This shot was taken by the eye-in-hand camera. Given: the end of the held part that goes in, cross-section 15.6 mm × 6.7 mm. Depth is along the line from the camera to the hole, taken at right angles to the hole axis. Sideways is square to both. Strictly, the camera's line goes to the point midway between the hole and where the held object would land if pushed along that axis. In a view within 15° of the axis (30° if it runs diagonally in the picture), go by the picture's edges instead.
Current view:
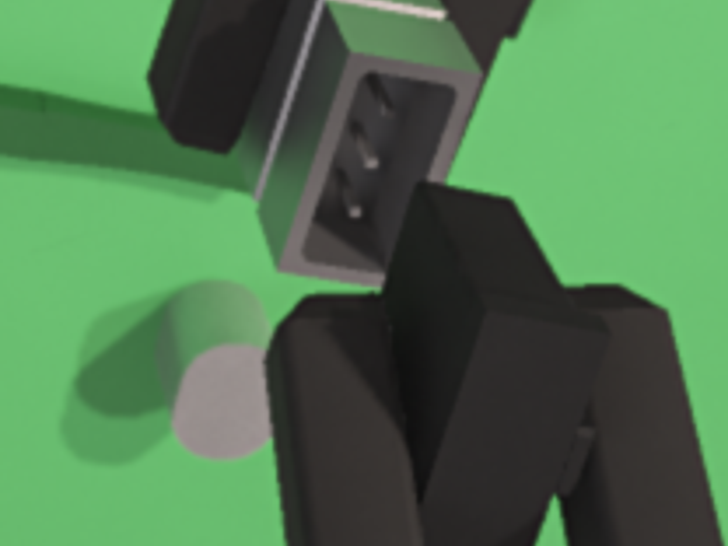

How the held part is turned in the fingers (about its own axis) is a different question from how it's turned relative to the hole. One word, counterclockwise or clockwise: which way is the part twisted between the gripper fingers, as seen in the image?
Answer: clockwise
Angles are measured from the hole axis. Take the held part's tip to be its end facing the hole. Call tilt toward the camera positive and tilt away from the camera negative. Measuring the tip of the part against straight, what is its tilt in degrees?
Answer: -5.4°
